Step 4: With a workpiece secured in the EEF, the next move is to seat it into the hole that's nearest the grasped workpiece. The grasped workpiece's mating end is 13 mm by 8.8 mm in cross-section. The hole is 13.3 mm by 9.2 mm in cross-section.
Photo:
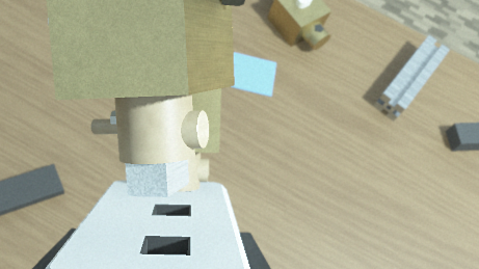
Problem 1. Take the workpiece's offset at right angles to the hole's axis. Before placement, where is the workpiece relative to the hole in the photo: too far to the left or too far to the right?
It's too far to the left.
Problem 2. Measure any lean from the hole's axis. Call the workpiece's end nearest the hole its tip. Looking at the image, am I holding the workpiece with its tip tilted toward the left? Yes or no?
No
